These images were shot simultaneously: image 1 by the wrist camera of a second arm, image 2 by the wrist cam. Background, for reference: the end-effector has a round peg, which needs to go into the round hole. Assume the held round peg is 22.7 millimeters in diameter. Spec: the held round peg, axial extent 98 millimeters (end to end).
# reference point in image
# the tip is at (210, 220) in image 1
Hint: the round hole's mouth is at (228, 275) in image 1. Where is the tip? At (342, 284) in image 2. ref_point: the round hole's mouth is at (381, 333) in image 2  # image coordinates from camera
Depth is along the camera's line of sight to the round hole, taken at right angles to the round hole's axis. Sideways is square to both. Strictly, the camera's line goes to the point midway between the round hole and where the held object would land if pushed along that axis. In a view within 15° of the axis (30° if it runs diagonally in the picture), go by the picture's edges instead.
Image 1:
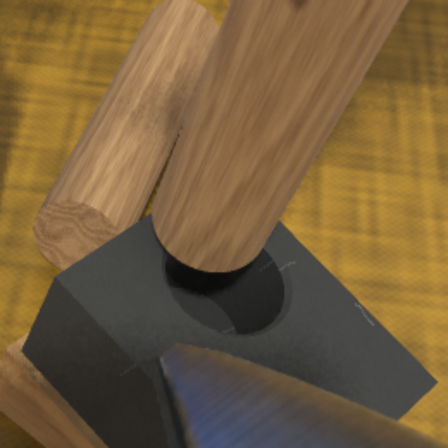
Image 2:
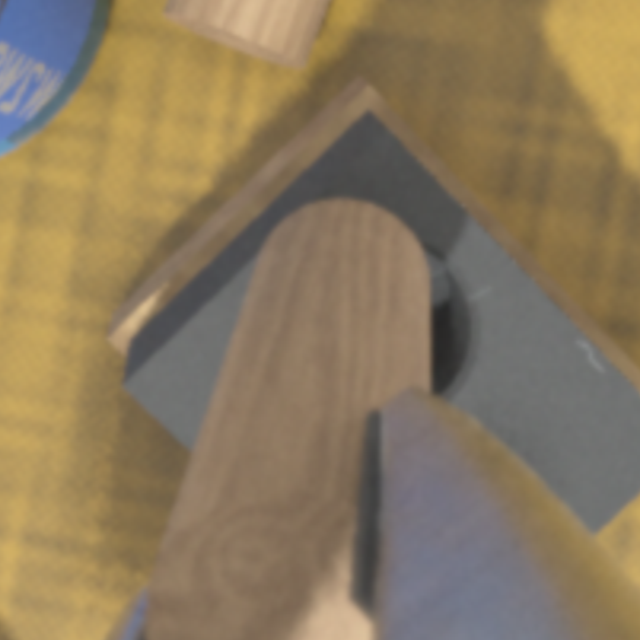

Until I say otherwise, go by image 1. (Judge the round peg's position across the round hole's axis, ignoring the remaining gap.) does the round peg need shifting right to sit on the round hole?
yes

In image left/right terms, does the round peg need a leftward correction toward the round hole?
No

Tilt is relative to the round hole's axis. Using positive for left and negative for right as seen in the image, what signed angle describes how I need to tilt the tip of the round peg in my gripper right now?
3.5°

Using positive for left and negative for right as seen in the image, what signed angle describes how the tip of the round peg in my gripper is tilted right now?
-3.5°

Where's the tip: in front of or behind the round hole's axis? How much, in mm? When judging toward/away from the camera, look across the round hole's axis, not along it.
behind, 4.0 mm

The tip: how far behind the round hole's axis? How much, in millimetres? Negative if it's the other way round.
4.0

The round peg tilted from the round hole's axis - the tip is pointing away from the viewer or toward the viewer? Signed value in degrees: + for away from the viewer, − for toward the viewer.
7.7

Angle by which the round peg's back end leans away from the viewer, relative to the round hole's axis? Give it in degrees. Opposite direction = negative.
-7.7
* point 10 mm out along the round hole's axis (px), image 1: (248, 246)
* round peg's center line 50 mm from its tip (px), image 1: (295, 41)
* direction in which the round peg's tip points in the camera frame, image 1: [-0.16, 0.37, 0.92]
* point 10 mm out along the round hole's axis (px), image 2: (388, 349)
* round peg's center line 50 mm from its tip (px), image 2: (320, 415)
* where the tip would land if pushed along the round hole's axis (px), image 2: (339, 275)
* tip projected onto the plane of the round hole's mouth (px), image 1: (199, 237)

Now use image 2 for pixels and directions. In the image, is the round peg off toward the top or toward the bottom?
Top

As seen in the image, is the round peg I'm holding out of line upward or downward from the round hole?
upward
